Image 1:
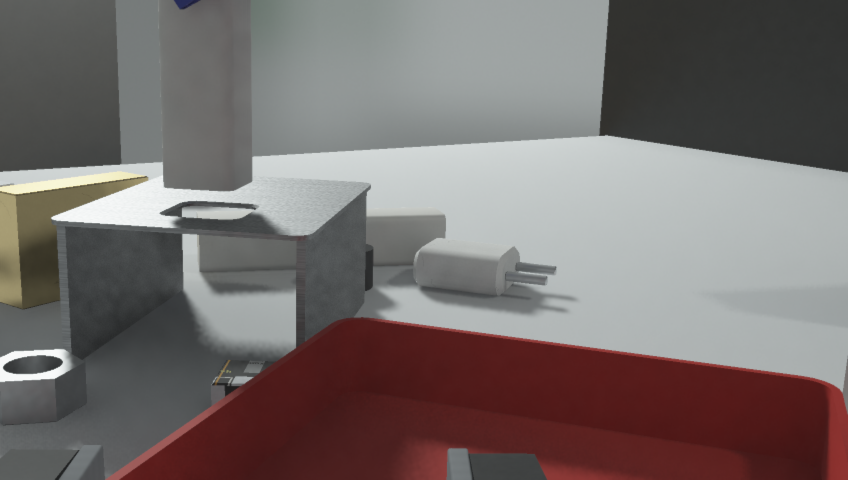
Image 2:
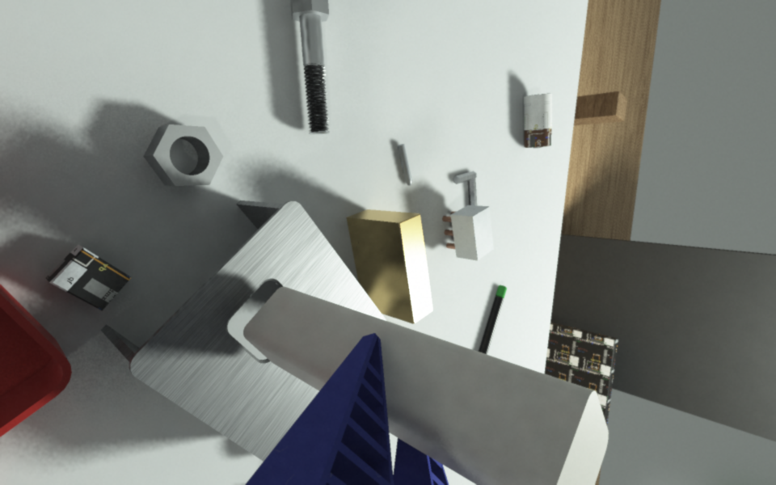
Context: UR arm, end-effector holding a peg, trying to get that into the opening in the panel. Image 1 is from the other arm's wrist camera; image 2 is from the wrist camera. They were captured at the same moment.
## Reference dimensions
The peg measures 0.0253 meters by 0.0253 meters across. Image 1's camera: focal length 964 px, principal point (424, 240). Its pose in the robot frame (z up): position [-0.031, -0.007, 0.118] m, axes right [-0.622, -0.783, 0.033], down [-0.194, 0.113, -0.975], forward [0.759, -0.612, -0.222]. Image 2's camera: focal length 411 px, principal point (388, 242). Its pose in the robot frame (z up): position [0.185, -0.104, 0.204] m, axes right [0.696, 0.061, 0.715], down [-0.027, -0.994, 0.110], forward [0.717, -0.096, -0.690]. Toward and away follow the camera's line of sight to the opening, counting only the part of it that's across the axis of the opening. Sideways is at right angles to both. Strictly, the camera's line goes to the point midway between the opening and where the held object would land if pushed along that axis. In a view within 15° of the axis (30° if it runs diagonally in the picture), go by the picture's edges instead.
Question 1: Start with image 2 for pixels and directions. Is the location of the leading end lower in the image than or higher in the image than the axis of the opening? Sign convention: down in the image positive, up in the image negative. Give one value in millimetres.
0
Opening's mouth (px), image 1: (210, 209)
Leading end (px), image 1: (209, 183)
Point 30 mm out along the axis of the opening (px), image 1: (209, 123)
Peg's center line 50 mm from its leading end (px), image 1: (206, 37)
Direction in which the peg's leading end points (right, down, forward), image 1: [-0.03, 0.97, 0.22]
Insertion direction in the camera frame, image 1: [-0.03, 0.97, 0.22]
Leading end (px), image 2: (280, 325)
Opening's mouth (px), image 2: (268, 321)
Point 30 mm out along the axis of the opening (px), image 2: (309, 340)
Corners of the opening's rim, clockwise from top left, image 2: (270, 276), (306, 315), (265, 365), (223, 328)
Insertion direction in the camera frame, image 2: [-0.72, -0.11, 0.69]
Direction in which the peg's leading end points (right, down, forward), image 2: [-0.72, -0.11, 0.69]
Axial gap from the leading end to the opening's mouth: 9 mm
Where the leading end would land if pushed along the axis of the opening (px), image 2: (269, 320)
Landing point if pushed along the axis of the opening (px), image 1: (209, 209)
